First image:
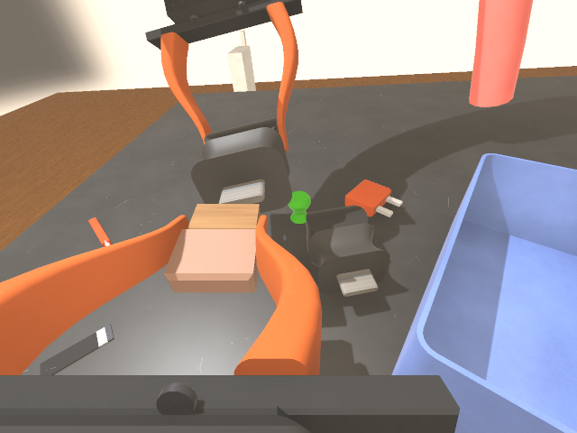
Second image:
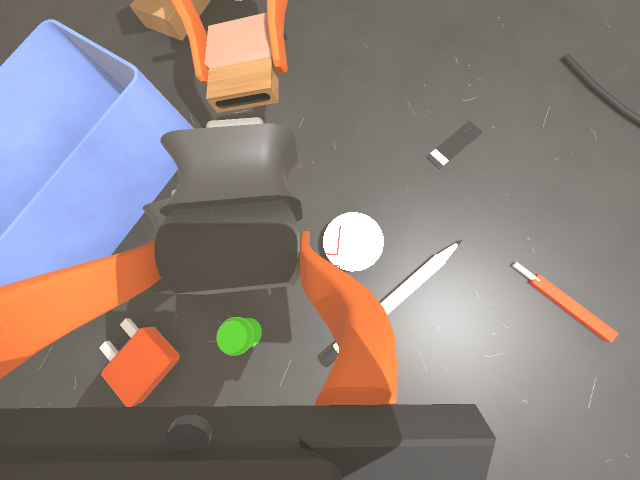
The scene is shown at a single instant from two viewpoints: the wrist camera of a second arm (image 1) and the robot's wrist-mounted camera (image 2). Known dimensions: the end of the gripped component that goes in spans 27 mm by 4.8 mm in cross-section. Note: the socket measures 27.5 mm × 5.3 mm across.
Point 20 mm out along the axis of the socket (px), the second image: (240, 137)
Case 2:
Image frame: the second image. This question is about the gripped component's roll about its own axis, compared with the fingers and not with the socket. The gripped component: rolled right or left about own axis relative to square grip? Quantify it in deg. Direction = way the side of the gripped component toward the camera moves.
0°
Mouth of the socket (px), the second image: (242, 100)
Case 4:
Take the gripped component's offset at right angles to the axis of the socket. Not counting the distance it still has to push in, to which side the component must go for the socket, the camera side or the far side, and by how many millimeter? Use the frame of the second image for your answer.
To the camera side, 4.1 mm.
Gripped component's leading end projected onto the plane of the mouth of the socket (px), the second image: (236, 105)
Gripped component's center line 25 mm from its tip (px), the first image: (244, 179)
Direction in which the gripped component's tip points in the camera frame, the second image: [-0.10, -0.97, 0.21]
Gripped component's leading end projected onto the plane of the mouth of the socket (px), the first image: (238, 213)
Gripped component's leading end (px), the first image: (241, 202)
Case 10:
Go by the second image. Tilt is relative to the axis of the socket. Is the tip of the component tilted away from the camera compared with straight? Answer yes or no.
no
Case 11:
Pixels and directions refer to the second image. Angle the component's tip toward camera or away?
away
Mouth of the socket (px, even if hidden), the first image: (229, 210)
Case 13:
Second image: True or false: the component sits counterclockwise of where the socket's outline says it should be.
False.
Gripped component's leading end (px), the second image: (235, 121)
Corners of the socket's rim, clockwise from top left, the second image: (213, 101), (267, 92), (271, 100), (219, 109)
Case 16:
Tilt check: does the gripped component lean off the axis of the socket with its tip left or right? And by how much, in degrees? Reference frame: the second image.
5° left
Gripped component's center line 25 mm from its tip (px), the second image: (237, 170)
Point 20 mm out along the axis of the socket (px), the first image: (235, 188)
